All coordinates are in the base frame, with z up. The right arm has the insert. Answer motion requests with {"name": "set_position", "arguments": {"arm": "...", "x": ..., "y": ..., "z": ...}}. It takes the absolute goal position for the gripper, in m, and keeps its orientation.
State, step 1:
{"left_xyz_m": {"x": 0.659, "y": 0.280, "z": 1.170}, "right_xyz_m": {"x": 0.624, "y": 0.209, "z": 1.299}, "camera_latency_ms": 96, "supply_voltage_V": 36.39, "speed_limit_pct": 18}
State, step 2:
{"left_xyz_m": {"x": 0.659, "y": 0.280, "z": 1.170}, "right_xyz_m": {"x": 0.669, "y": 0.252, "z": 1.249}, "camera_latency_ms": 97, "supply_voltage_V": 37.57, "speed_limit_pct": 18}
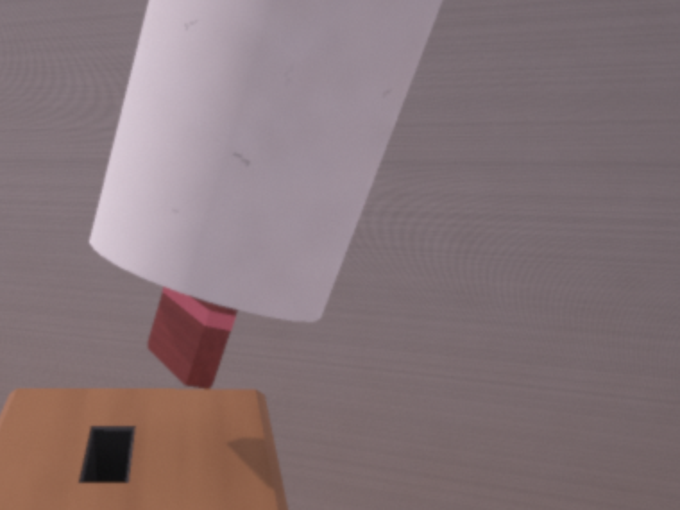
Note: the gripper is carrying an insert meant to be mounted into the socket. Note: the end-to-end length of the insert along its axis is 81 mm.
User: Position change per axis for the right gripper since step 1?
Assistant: {"x": 0.045, "y": 0.043, "z": -0.050}
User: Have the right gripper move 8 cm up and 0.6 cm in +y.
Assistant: {"name": "set_position", "arguments": {"arm": "right", "x": 0.669, "y": 0.258, "z": 1.329}}
